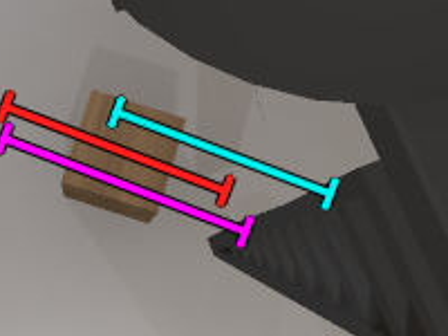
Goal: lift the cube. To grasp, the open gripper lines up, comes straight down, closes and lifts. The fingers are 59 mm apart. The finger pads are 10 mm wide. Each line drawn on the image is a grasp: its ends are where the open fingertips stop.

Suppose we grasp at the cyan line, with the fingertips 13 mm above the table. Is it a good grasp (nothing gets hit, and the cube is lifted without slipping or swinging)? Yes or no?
No
